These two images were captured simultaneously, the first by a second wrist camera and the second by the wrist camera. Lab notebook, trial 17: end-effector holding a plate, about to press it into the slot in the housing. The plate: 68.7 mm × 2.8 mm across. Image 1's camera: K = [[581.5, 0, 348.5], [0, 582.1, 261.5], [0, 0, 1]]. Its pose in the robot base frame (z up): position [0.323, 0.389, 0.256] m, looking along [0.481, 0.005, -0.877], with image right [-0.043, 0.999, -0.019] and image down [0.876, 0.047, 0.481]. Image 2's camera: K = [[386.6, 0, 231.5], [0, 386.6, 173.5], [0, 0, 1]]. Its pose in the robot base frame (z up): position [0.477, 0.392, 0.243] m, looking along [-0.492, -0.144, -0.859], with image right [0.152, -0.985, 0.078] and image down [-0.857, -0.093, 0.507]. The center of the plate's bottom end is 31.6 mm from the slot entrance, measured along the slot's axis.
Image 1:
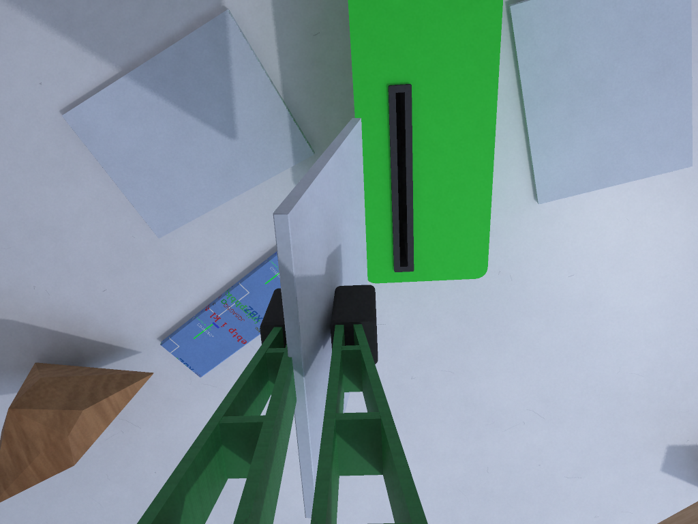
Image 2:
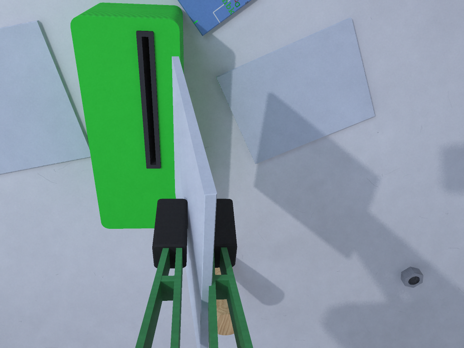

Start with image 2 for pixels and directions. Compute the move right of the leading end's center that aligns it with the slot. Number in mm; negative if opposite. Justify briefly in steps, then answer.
Leading end at (176, 131), slot at (149, 106)
Gap along the axis ≈ 31.6 mm
Pushed straight in, it lands at (179, 106)
Its miss has a component of 29.4 px right
Scale that way ≈ 1.97 px/mm
Offset = 29.4 / 1.97 = 14.9 mm
So: -14.9
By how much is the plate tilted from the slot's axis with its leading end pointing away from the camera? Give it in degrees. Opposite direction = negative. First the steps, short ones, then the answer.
Leading end at (176, 131)
50 mm back along its center line: (189, 202)
If it were straight, that would be at (170, 192)
The difference has a component of 7.1 px away from the camera
At about 2.44 px/mm, that's 7.1 / 2.44 = 2.9 mm
Its rear end leans asin(2.9 / 50) = 3° that way, so its leading end points toward the camera
So: -3
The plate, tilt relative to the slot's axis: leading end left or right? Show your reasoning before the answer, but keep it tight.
Leading end at (176, 131)
50 mm back along its center line: (189, 202)
If it were straight, that would be at (170, 192)
The difference has a component of 21.6 px right
At about 2.93 px/mm, that's 21.6 / 2.93 = 7.4 mm
Its rear end leans asin(7.4 / 50) = 9° that way, so its leading end points left
So: Left
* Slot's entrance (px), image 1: (402, 186)
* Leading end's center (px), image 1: (361, 224)
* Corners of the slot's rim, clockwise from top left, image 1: (395, 92), (404, 92), (407, 266), (400, 266)
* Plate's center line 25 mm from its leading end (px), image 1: (349, 254)
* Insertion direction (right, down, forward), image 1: [0.02, -0.48, 0.88]
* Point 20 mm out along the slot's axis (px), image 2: (145, 121)
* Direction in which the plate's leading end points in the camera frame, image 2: [-0.20, -0.58, 0.79]
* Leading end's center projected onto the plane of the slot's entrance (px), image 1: (361, 188)
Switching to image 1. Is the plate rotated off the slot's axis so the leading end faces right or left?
Right
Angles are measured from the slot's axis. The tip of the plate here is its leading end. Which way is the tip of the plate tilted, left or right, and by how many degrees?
Right, 7 degrees
